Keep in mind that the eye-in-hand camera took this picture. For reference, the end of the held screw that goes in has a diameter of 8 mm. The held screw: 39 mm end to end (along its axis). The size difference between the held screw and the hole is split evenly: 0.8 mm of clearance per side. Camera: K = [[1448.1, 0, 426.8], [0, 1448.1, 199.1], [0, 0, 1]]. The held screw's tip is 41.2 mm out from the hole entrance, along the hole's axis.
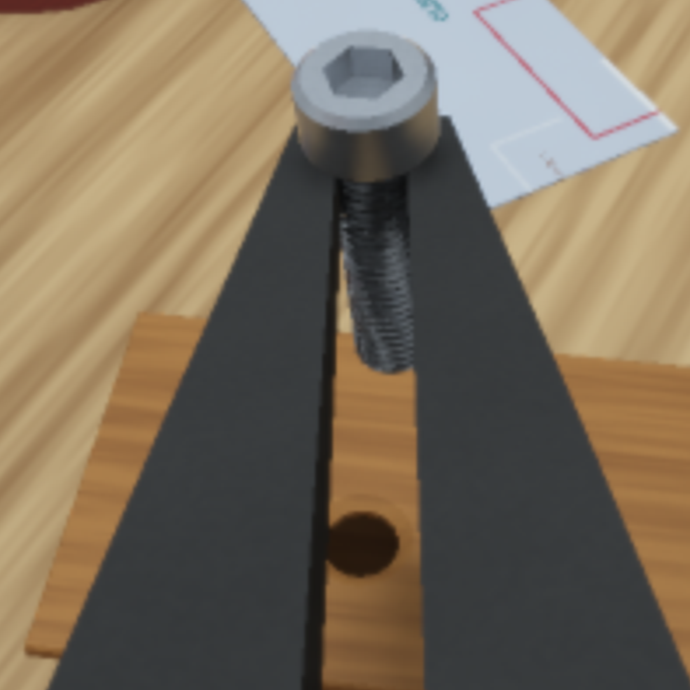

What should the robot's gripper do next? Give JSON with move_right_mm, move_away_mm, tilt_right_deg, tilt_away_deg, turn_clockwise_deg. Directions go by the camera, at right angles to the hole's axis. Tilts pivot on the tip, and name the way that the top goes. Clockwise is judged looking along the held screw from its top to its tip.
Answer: {"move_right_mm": -4.5, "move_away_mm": 2.1, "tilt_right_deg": 3, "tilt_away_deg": 2, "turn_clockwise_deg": 0}
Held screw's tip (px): (392, 345)
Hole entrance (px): (361, 539)
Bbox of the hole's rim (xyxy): [323, 506, 399, 572]
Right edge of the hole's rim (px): (399, 537)
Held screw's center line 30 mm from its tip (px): (371, 145)
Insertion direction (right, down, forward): [0.00, 0.70, 0.72]
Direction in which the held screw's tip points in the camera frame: [0.05, 0.67, 0.74]
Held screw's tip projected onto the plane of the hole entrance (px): (397, 551)
